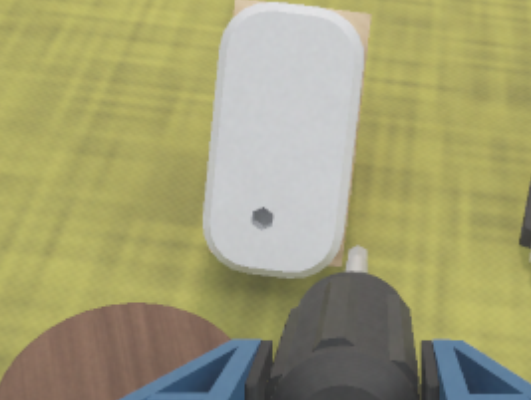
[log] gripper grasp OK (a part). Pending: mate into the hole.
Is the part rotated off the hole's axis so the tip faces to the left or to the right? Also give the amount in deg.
0°

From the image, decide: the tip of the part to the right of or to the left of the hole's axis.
Right

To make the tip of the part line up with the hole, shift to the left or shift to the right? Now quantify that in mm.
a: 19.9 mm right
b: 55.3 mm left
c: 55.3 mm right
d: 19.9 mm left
d

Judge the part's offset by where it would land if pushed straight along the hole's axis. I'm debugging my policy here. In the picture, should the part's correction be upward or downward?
Upward

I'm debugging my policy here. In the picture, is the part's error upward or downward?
Downward
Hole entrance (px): [262, 218]
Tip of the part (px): [358, 255]
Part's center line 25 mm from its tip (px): [355, 284]
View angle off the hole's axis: 12°
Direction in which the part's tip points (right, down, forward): [0.02, -0.13, 0.99]

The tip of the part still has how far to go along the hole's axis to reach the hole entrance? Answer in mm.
Unclear from nearly end-on: about 0 to 19 mm. A side view would help.
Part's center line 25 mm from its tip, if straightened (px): [355, 284]
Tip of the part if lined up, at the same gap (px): [261, 220]
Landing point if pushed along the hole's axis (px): [358, 253]
